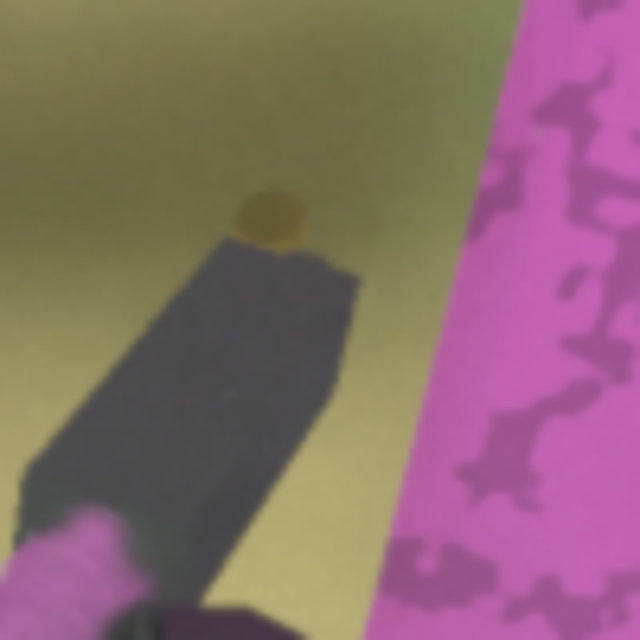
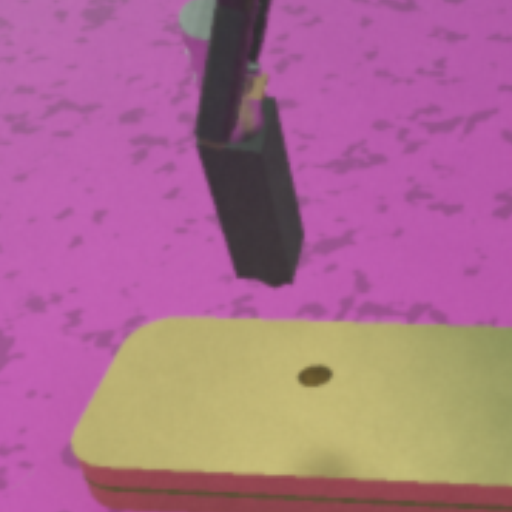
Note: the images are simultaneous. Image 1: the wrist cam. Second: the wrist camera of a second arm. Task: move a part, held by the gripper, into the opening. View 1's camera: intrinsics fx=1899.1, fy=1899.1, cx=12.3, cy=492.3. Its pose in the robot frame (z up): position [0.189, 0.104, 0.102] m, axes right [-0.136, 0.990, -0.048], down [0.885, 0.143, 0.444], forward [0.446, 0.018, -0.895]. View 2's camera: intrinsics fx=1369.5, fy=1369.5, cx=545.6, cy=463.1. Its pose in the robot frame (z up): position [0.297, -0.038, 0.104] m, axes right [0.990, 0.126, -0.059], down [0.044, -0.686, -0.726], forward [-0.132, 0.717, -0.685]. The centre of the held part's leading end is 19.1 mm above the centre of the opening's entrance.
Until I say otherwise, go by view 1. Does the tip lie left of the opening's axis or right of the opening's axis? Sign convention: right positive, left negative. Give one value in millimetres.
+1.3

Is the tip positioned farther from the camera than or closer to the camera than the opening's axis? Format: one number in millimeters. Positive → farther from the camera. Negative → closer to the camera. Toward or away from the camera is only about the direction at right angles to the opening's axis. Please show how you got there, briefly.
View 1: tip at (305, 282), opening at (271, 225)
View 2: tip at (276, 275), opening at (315, 375)
Let g be the gap along the axis, d the offset away from view 1's camera, and s the offset to the right in view 1
s ≈ 1.3 mm
In view 1 it looks 4.0 mm out along the axis: 0.32 g + 0.95 d - 0.01 s = 4.0
In view 2 it looks 15.7 mm out along the axis: 0.79 g + 0.02 d + 0.62 s = 15.7
Solving: g = 18.9 mm, d = -2.1 mm
Answer: -2.1
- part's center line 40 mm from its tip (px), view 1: (59, 615)
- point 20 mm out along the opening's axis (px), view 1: (294, 325)
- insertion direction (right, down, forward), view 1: [0.05, -0.44, 0.89]
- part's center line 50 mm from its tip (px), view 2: (214, 39)
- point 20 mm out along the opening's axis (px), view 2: (291, 272)
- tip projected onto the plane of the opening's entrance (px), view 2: (299, 374)
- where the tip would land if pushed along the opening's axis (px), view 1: (281, 192)
